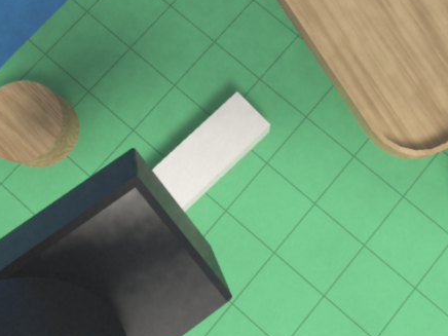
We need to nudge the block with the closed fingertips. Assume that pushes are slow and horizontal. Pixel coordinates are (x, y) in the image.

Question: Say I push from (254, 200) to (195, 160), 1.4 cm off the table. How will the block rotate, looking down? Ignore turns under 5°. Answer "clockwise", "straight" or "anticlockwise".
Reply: clockwise
